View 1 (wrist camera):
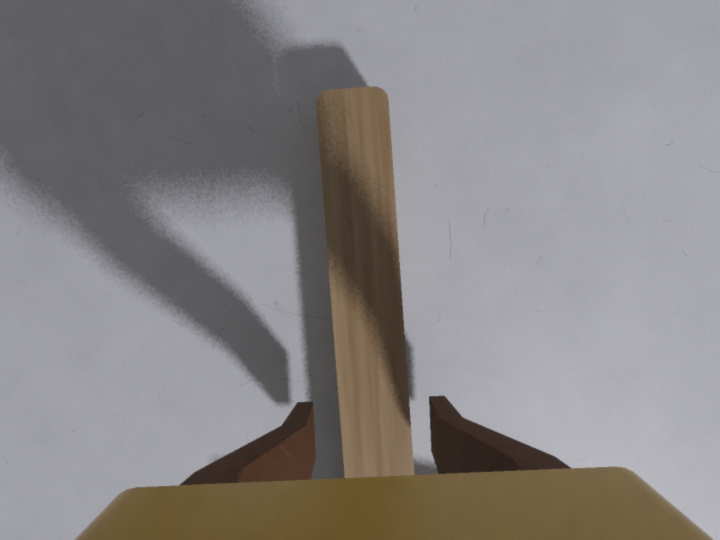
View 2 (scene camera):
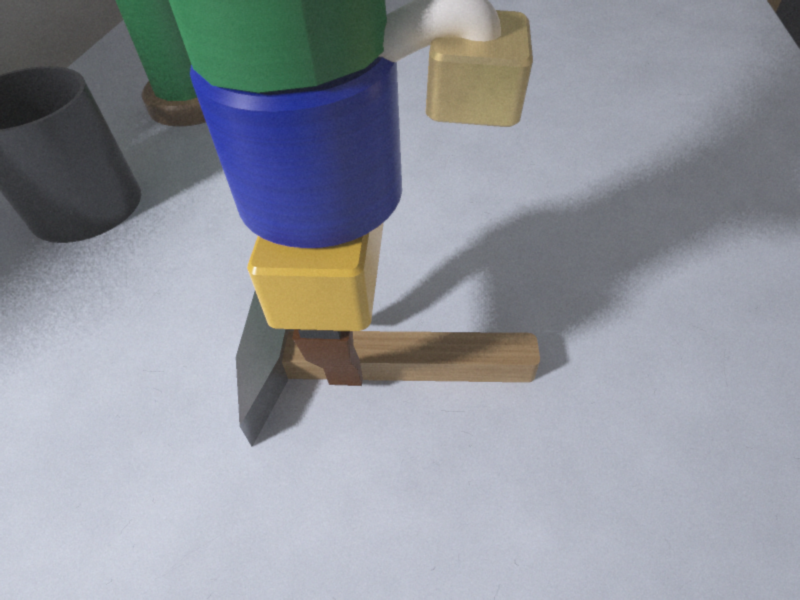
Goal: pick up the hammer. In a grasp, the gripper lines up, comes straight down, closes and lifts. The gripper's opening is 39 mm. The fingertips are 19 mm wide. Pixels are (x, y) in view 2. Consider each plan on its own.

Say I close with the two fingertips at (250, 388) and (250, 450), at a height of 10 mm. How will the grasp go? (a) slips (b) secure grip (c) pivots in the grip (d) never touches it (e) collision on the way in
e

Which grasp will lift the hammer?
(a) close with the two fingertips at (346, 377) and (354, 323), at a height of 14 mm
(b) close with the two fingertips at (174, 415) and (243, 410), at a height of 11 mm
(a)

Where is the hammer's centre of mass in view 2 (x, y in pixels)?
(280, 347)

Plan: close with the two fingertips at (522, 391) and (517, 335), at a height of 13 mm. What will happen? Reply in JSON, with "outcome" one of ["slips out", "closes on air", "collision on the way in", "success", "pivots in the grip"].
{"outcome": "pivots in the grip"}

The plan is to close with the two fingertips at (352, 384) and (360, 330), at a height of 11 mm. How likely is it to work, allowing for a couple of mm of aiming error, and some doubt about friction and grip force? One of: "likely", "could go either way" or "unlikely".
likely
